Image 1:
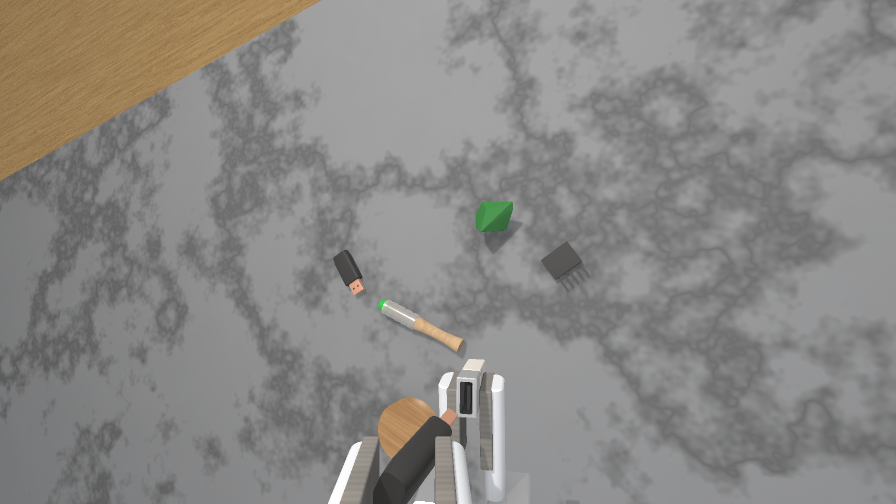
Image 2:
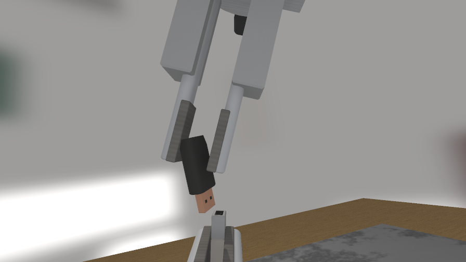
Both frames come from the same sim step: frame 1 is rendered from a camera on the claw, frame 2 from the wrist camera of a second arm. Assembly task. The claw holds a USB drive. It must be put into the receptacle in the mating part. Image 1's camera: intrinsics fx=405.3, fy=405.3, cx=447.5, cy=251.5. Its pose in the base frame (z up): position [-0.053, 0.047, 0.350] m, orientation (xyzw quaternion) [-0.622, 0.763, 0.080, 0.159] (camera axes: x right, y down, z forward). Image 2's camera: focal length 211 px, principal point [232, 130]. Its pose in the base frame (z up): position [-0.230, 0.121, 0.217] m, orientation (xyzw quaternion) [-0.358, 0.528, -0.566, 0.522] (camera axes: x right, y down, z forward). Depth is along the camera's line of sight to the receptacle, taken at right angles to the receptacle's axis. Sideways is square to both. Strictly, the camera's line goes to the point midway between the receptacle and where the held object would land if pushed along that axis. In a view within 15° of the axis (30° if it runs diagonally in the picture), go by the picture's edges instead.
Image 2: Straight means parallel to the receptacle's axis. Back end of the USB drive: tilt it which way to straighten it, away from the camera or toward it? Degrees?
Away from the camera, 8°
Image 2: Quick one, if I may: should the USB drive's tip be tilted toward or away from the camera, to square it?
Toward
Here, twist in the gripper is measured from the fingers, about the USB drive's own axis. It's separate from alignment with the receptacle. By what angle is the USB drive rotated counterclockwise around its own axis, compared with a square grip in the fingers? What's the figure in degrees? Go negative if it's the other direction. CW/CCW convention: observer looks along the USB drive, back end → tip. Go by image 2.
-24
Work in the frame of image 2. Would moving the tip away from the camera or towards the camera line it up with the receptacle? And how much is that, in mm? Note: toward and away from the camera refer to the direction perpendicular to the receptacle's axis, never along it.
8 mm away
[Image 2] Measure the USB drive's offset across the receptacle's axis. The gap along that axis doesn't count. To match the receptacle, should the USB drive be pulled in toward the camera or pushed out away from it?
Pushed out
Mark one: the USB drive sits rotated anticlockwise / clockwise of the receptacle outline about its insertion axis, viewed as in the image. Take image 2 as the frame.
clockwise
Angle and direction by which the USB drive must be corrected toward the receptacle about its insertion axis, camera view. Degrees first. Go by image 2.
27° counterclockwise
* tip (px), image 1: [447, 422]
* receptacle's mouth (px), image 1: [466, 398]
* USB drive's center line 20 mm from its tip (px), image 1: [424, 451]
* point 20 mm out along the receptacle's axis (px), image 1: [458, 415]
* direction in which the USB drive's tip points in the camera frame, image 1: [0.41, -0.11, 0.91]
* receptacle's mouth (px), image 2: [219, 212]
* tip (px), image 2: [207, 208]
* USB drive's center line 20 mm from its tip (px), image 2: [200, 176]
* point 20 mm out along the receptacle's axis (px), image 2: [220, 180]
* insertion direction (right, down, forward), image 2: [-0.02, 0.99, -0.16]
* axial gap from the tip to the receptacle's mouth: 4 mm
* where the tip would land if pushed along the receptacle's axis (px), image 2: [207, 215]
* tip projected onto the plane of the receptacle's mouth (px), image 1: [449, 419]
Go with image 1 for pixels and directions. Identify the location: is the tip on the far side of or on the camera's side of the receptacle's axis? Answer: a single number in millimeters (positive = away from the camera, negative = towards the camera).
11
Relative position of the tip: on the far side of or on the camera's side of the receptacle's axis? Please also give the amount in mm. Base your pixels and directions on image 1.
11 mm to the far side
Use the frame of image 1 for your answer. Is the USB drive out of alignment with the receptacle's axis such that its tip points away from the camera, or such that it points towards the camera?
towards
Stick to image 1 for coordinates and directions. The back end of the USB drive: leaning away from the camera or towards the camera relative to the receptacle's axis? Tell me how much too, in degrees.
14° away
